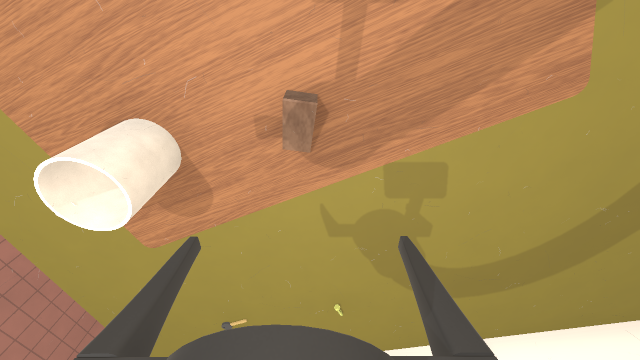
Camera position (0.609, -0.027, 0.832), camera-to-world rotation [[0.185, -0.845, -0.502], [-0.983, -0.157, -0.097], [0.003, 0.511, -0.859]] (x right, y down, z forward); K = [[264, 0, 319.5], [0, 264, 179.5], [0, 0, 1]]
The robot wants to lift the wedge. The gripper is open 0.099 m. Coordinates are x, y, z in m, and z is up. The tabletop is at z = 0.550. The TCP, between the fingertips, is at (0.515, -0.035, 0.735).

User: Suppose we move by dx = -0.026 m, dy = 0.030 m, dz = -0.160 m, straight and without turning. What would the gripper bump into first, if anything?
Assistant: Nothing

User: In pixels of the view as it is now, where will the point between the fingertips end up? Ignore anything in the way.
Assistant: (276, 148)

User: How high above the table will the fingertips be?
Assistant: 0.025 m
